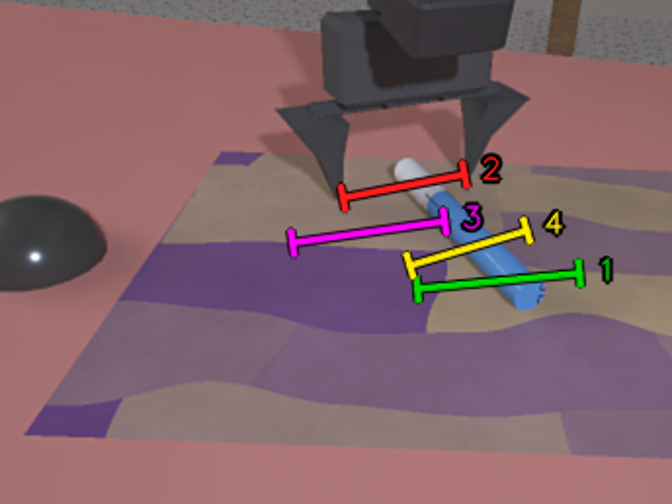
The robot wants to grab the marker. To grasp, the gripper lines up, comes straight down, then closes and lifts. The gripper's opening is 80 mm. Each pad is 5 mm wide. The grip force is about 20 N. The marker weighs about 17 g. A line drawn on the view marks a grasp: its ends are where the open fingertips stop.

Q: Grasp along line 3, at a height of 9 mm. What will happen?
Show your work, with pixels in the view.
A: Open fingertips: [292, 242] and [444, 221]
Way in: a finger hits the marker at [450, 207].
Answer: A finger hits the marker on the way in.
